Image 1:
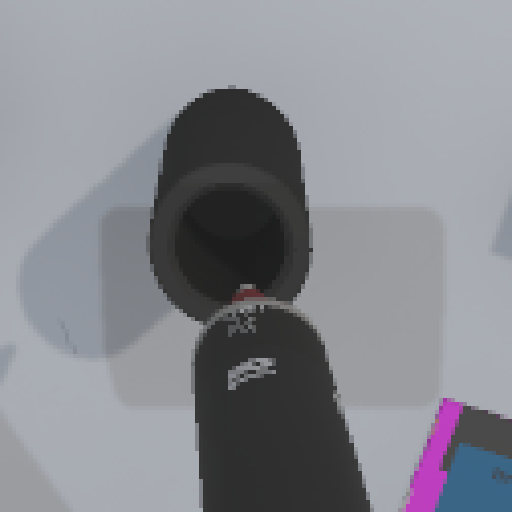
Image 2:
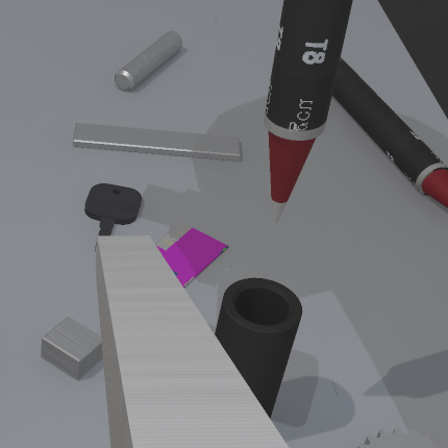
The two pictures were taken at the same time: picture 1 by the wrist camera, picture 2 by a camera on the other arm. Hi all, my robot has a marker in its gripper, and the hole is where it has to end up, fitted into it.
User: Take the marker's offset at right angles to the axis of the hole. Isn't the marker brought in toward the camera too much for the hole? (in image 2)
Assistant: Yes
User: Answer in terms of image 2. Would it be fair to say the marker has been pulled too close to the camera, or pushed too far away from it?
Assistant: pulled
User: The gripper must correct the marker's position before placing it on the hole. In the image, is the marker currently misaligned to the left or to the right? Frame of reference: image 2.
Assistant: To the left
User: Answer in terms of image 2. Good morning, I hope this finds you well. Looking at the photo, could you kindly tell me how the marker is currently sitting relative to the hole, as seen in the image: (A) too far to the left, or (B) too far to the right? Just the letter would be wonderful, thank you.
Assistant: A
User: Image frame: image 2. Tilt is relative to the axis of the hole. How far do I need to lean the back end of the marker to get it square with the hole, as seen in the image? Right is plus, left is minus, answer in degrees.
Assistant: 3°
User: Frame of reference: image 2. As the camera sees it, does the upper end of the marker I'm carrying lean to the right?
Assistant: No
